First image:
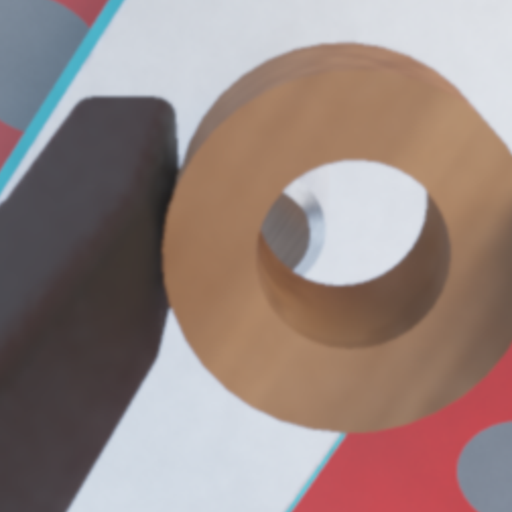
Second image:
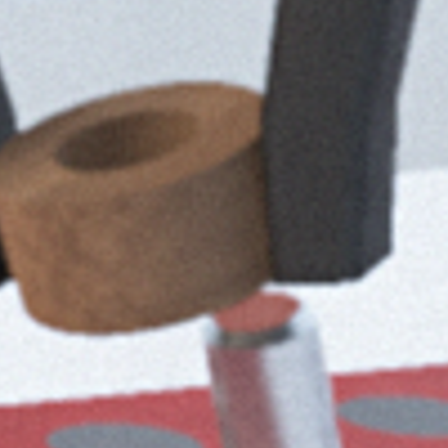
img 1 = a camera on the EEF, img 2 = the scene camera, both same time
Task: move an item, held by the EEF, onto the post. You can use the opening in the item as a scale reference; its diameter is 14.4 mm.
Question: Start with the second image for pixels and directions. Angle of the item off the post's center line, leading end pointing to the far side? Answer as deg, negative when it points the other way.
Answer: -1

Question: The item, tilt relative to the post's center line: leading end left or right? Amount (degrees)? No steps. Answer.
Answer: Right, 4°

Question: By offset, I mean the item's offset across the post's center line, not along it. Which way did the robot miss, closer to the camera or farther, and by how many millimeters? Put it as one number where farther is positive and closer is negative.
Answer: -2.3 mm

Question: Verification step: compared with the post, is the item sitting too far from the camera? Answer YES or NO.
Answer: NO
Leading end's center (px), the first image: (341, 203)
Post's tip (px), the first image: (262, 234)
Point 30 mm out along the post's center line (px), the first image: (230, 370)
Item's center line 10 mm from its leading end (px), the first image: (349, 239)
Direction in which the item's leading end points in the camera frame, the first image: [-0.07, -0.17, 0.98]
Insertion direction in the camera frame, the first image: [0.00, -0.17, 0.99]
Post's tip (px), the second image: (257, 310)
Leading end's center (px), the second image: (161, 272)
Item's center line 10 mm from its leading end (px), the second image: (137, 178)
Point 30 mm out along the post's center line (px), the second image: (207, 26)
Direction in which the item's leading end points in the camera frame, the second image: [0.23, 0.90, 0.37]
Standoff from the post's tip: 6.9 mm
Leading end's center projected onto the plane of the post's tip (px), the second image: (173, 336)
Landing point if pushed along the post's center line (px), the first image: (341, 182)
